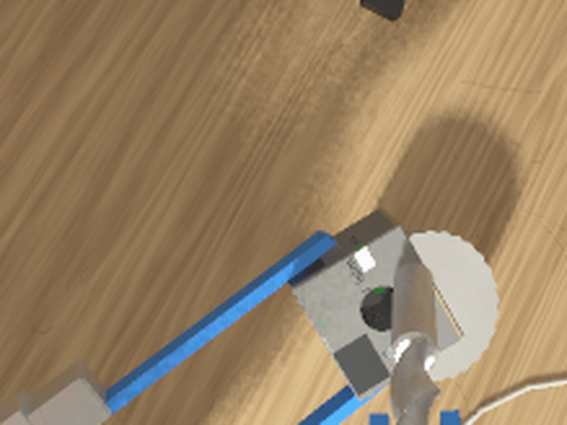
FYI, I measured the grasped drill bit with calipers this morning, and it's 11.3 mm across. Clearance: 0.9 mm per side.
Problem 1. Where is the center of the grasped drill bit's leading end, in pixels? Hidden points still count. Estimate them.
(413, 279)

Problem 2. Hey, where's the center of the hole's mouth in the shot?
(383, 308)

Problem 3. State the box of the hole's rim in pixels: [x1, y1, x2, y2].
[360, 286, 405, 331]

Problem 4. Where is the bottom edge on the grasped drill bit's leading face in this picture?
(413, 294)

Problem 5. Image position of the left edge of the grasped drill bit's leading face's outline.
(397, 279)

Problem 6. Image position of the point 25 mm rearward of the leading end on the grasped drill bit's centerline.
(414, 315)

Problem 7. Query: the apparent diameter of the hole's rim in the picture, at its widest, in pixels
47 px

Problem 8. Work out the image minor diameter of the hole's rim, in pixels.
44 px

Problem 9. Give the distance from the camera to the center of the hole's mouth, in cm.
28.3 cm

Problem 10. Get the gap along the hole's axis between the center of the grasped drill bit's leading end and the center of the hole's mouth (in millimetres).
1 mm

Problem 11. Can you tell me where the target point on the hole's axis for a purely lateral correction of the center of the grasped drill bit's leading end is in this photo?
(384, 310)

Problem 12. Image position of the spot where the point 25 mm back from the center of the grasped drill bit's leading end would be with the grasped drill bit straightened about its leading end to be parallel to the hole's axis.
(434, 302)

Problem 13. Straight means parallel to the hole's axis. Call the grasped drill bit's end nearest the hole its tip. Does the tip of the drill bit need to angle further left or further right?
Further left

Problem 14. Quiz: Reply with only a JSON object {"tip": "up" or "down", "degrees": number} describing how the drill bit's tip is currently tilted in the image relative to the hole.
{"tip": "up", "degrees": 8}

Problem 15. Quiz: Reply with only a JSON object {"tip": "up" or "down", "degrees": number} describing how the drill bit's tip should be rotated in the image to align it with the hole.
{"tip": "down", "degrees": 8}

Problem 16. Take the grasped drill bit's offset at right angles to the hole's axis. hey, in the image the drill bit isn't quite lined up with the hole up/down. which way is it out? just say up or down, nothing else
up

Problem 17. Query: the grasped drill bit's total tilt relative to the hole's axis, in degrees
15°
